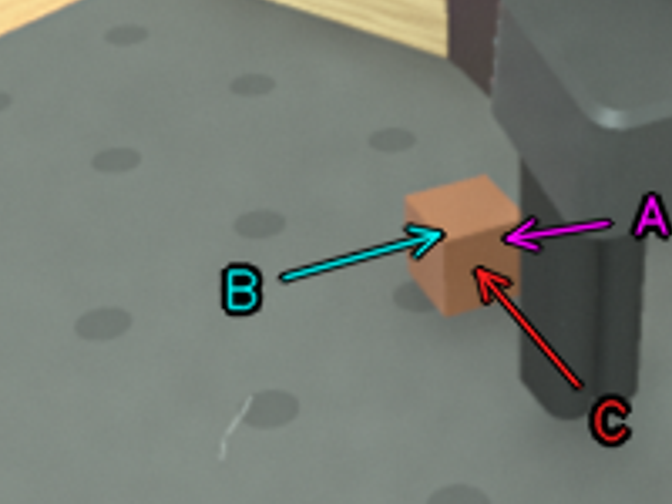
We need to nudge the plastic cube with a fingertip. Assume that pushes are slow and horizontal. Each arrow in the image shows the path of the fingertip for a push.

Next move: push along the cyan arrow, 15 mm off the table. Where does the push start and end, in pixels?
From (283, 277) to (438, 234)

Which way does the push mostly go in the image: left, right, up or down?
right

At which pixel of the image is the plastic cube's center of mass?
(465, 245)

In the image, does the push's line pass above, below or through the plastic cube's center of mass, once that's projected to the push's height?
Through it

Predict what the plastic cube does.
It slides along with almost no turn.
